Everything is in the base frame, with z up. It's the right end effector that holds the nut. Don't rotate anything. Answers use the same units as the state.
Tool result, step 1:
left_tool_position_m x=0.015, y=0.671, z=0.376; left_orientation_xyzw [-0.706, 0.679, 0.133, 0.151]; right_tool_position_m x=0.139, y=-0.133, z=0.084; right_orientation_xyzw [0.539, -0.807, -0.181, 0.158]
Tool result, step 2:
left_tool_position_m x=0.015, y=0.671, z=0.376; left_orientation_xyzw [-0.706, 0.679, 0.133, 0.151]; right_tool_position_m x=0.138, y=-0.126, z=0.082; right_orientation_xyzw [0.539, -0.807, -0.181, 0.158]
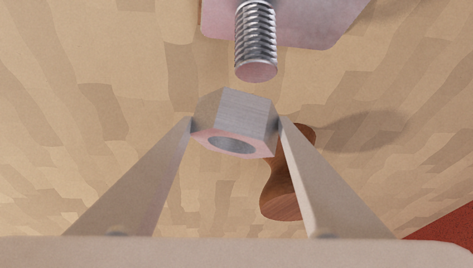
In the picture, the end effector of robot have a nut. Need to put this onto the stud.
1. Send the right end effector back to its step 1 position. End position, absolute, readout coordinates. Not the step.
x=0.139, y=-0.133, z=0.084

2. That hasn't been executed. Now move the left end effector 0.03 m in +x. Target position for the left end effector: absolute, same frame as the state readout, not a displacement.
x=0.045, y=0.671, z=0.376

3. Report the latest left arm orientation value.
[-0.706, 0.679, 0.133, 0.151]
